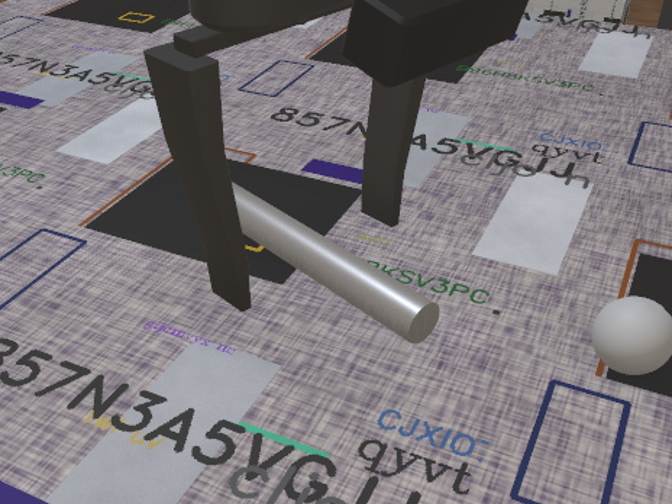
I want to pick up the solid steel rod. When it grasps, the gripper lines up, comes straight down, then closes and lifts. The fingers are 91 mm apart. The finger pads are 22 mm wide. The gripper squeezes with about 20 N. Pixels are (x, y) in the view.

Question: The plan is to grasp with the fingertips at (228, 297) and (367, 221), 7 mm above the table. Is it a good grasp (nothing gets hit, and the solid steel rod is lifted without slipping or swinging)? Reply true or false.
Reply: true
